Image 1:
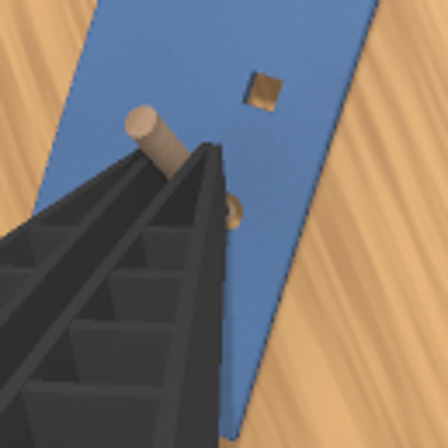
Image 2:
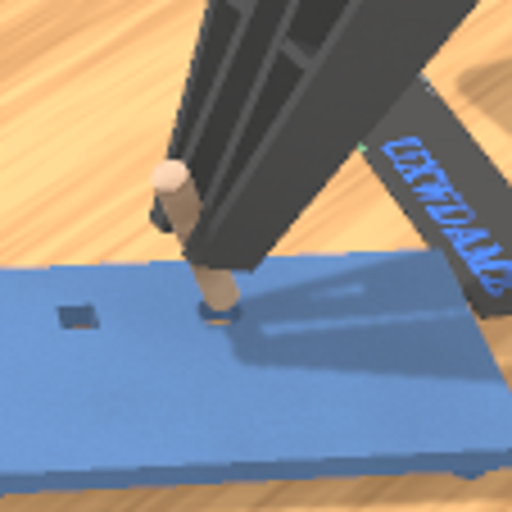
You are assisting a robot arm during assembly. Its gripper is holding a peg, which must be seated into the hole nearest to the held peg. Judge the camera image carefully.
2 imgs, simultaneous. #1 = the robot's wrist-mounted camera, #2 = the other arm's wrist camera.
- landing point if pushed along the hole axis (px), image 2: (220, 309)
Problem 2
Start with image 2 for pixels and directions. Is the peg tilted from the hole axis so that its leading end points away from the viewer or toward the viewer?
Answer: away
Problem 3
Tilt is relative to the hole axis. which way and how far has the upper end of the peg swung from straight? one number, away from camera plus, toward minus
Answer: -24°
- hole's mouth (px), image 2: (219, 310)
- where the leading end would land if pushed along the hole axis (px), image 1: (225, 213)
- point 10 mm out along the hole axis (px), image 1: (204, 216)
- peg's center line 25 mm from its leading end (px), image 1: (145, 127)
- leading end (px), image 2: (222, 295)
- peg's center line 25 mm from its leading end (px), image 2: (172, 182)
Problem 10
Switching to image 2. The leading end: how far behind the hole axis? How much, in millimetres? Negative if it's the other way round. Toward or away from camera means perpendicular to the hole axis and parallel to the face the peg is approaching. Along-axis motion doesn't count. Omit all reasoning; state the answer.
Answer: 0
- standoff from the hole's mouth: 2 mm
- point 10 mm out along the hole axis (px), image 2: (229, 243)
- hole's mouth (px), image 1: (223, 212)
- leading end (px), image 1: (221, 214)
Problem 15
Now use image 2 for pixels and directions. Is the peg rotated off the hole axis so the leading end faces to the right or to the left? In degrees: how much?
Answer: right, 17°
